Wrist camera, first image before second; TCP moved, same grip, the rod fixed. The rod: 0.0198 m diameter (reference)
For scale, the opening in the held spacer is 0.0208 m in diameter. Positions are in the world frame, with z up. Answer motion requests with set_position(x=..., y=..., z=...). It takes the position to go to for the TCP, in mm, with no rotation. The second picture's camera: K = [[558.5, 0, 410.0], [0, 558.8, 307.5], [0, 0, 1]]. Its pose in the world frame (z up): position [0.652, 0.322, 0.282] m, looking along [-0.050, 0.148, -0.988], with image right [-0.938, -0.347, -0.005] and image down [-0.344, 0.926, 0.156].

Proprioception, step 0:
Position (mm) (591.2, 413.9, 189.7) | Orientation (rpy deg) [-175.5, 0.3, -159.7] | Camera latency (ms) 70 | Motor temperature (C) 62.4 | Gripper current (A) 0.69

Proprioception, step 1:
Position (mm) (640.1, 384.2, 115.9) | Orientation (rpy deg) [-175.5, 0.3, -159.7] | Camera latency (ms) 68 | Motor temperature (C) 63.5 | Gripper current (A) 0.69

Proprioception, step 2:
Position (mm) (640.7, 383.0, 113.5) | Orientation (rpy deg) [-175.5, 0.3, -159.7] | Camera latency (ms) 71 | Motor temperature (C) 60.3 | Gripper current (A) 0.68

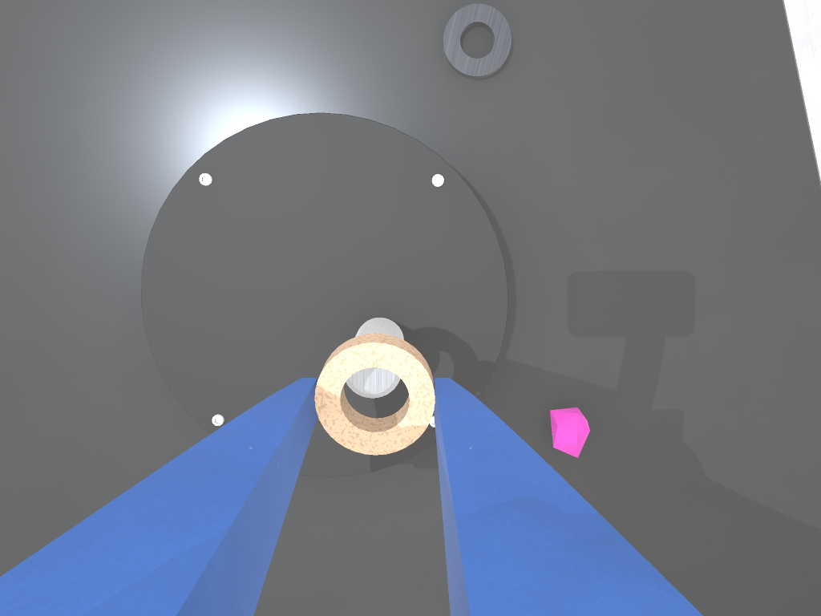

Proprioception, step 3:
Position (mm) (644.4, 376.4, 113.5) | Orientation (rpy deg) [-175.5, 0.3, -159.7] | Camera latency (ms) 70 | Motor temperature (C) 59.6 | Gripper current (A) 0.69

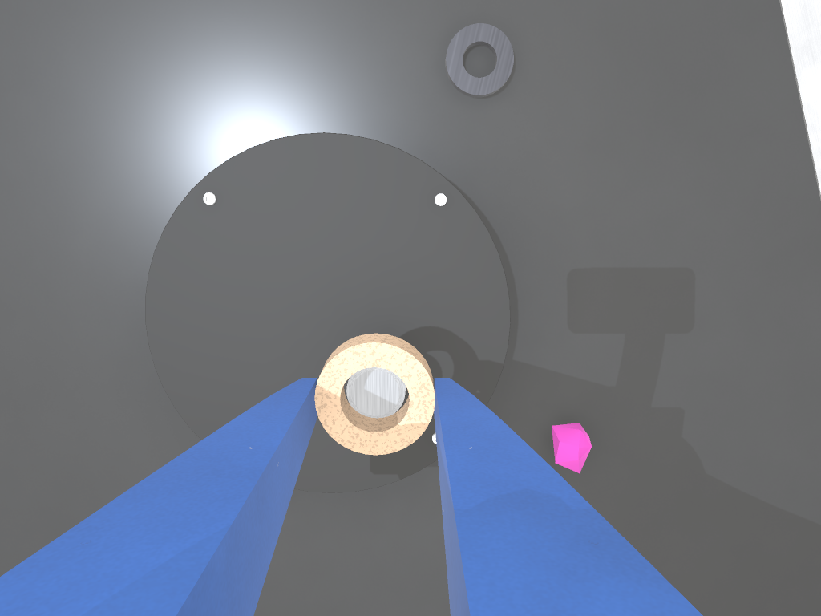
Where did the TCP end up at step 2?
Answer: (640.7, 383.0, 113.5)
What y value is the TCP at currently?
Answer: 376.4 mm
